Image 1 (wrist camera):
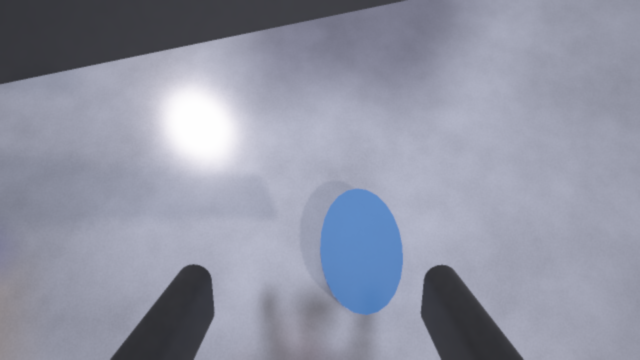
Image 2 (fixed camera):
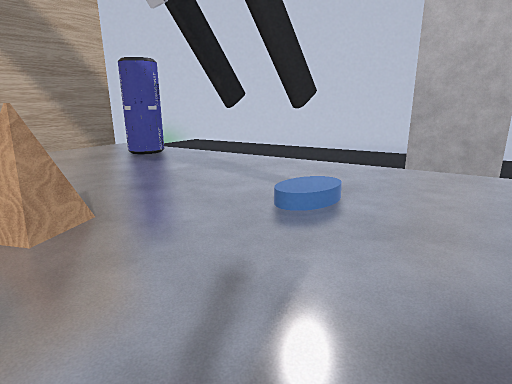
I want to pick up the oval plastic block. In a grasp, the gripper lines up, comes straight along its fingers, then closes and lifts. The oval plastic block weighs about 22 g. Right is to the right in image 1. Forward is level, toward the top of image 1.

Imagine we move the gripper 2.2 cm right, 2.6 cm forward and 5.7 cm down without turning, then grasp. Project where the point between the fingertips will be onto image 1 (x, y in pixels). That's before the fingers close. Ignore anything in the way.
[363, 240]

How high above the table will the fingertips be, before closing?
1.6 cm

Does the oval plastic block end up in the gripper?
No.

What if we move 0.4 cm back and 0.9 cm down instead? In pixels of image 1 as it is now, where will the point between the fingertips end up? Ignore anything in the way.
[317, 306]

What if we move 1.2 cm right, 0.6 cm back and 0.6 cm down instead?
[356, 316]

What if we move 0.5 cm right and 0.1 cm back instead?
[335, 297]

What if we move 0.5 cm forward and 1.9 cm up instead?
[317, 270]
